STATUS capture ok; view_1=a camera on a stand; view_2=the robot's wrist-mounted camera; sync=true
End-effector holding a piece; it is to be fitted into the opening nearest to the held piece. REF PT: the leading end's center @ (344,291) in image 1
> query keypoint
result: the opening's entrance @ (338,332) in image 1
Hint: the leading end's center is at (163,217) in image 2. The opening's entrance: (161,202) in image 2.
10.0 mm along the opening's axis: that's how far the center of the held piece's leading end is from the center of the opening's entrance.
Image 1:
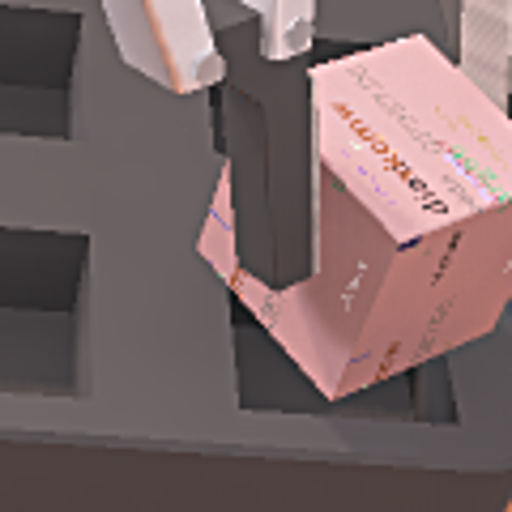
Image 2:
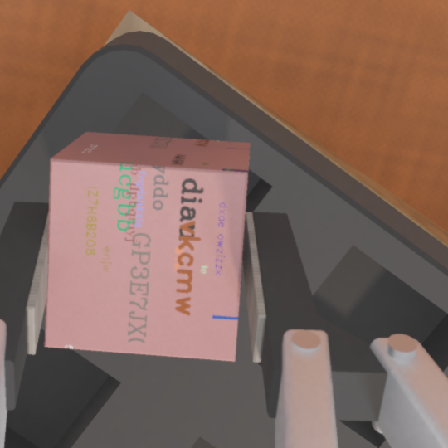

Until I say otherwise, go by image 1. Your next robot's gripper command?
Swing the piece's back end 3 degrees to the left, pivoting on its leading end. Turn it 33 degrees clockwise, as seen from its back end. Shift the piece 0.0012 m to the right and 0.0006 m away from the viewer. Then guide it straight in.
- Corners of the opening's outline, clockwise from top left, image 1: (223,245), (428,263), (460,425), (239,409)
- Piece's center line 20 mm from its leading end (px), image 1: (381,203)
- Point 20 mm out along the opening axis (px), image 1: (367,248)
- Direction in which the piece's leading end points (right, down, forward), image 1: [-0.24, 0.70, 0.67]
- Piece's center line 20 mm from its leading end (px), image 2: (153,240)
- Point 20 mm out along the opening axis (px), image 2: (155,226)
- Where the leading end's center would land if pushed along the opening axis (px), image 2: (166,205)
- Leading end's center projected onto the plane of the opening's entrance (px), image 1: (330,332)
